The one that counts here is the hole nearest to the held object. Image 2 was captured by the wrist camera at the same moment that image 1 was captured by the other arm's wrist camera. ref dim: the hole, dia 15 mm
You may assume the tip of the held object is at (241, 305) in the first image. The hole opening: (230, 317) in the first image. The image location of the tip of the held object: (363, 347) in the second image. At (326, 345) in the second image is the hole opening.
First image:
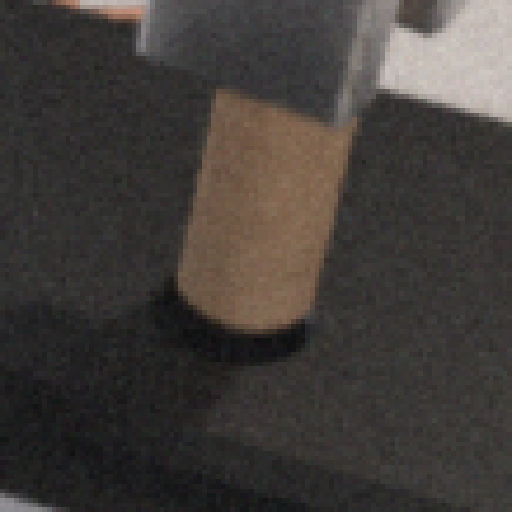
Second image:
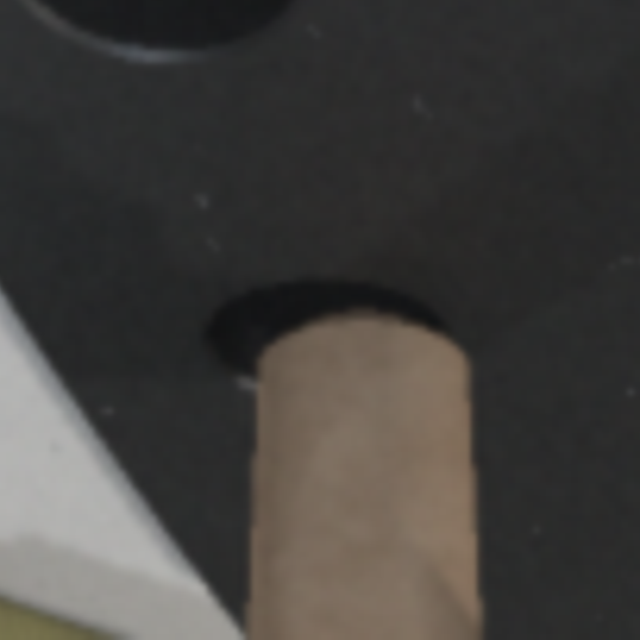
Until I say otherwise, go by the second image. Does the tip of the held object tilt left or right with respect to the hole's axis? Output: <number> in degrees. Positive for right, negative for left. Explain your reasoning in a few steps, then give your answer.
Tip at (363, 347)
20 mm back along its center line: (363, 622)
If it were straight, that would be at (363, 622)
The difference has a component of 0.0 px right
At about 17.89 px/mm, that's 0.0 / 17.89 = 0.0 mm
Its tail end leans asin(0.0 / 20) = 0° that way
So: 0

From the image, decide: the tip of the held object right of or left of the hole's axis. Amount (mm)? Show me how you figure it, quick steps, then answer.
Tip at (363, 347), hole at (326, 345)
Gap along the axis ≈ 0.2 mm
Pushed straight in, it lands at (363, 345)
Its miss has a component of 36.4 px right
Scale that way ≈ 15.95 px/mm
Offset = 36.4 / 15.95 = 2.3 mm
So: 2.3 mm right
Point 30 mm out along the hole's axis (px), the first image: (290, 47)
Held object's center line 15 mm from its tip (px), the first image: (271, 174)
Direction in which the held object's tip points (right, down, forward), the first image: [-0.05, 0.76, 0.64]
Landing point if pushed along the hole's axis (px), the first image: (241, 306)
